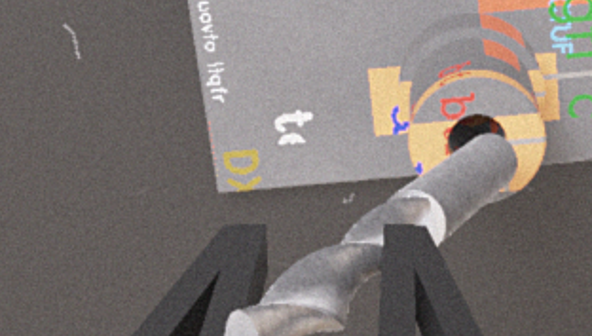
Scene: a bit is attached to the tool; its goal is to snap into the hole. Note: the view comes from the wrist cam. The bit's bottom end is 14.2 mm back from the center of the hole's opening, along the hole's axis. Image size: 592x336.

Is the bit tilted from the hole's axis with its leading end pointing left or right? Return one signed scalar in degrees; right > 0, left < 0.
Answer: +17
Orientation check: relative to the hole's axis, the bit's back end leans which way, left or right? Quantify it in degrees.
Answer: 17 degrees left
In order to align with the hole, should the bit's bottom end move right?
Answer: no
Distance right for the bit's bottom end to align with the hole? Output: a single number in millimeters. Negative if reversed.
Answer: -1.9
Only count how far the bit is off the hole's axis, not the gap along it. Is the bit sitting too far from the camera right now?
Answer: No
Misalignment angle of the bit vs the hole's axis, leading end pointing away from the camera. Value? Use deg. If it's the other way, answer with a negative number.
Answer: +12
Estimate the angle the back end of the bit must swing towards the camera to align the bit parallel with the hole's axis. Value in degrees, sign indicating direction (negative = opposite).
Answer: -12
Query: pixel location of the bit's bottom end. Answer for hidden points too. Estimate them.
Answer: (492, 160)
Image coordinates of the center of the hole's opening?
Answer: (477, 142)
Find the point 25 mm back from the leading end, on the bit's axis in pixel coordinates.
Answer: (441, 199)
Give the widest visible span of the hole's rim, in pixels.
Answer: 61
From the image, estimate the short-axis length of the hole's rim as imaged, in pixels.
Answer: 56
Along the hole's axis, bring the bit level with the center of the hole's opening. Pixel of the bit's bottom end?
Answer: (487, 126)
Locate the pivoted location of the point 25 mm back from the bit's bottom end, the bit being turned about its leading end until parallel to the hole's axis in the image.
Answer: (503, 231)
